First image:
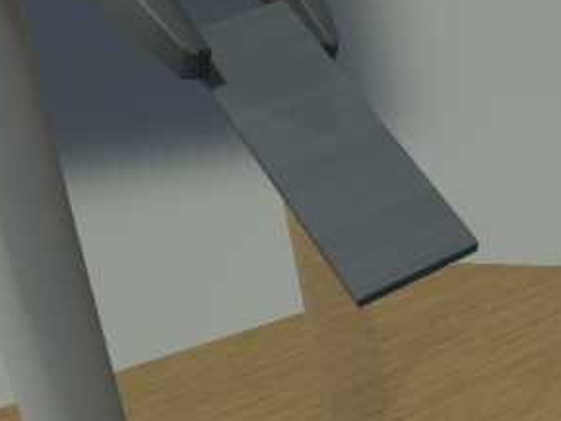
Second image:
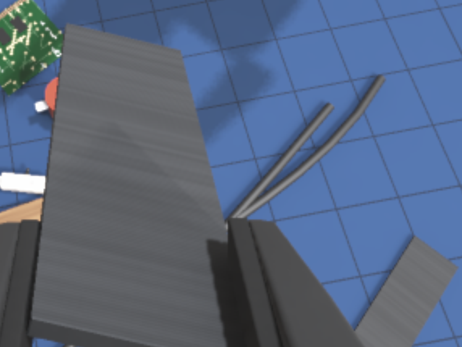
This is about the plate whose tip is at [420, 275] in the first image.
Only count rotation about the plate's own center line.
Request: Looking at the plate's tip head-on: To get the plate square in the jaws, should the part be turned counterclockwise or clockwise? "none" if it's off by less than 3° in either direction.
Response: Clockwise
